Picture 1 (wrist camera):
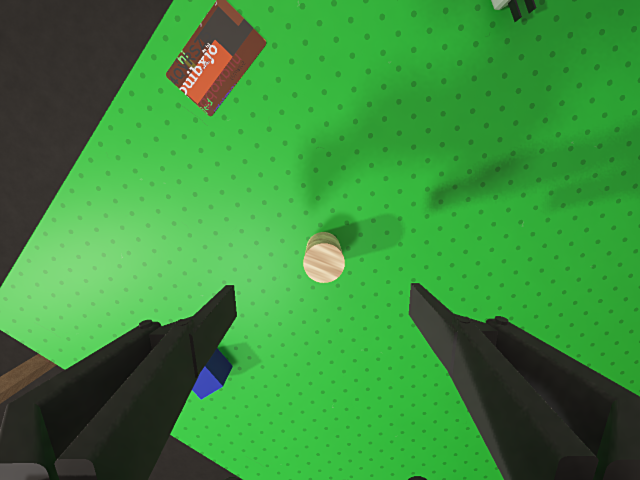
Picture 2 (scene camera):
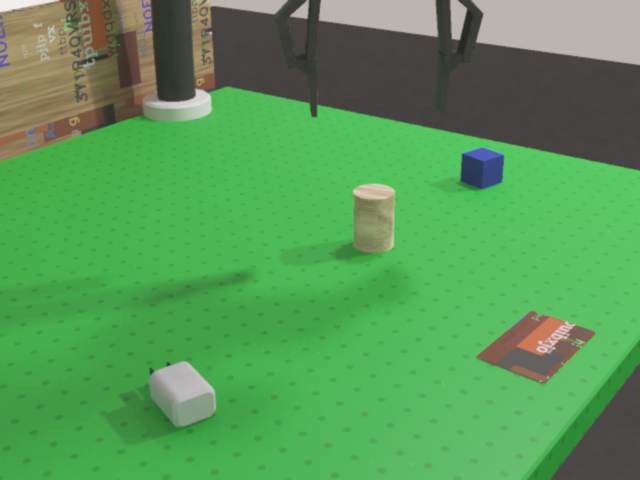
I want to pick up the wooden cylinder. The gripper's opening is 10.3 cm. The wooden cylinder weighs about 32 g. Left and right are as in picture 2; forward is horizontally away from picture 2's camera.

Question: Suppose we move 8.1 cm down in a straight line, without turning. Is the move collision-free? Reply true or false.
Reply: true
